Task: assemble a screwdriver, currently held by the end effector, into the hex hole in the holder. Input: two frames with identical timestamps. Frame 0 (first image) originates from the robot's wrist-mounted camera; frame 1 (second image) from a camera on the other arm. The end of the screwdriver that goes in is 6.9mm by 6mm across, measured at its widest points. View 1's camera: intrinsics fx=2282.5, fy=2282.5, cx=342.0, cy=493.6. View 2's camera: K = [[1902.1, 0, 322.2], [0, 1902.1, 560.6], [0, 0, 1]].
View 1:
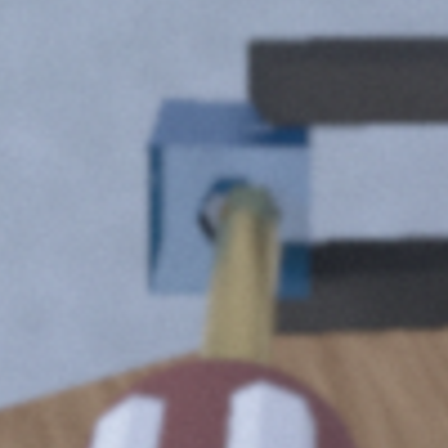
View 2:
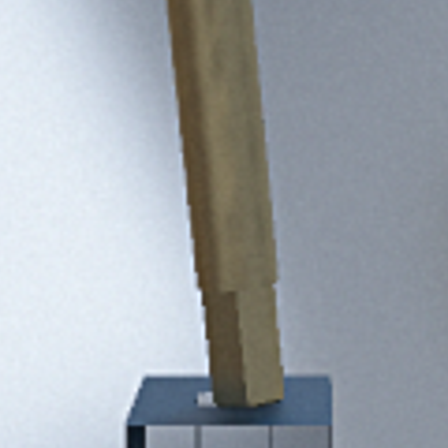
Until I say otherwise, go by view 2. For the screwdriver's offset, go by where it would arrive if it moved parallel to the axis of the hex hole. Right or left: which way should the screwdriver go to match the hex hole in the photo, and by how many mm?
Left, 1.4 mm
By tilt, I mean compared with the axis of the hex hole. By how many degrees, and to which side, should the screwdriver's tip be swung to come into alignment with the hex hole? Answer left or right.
5.0 degrees, left
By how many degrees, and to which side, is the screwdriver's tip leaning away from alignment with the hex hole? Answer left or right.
5.0 degrees, right
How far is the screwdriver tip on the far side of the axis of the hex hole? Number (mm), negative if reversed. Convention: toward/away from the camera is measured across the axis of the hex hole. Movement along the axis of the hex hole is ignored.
-2.5
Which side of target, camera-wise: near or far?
Near.
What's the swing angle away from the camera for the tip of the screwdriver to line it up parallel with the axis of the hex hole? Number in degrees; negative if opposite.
0.3
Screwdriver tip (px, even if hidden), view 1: (250, 210)
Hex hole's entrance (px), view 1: (228, 222)
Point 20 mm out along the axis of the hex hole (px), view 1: (220, 272)
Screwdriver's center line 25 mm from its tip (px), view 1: (242, 293)
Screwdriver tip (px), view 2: (249, 401)
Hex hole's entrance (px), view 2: (233, 398)
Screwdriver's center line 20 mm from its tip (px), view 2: (225, 161)
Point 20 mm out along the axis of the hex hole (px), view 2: (229, 162)
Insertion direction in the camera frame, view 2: [0.00, 0.95, 0.32]
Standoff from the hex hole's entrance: 0.4 mm
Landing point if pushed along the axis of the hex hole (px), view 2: (249, 405)
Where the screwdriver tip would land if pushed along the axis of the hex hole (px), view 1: (250, 209)
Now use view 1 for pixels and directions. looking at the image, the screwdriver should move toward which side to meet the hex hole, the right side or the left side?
the left side
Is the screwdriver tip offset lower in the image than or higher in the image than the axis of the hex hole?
Higher
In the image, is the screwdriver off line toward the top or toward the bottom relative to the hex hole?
Toward the top
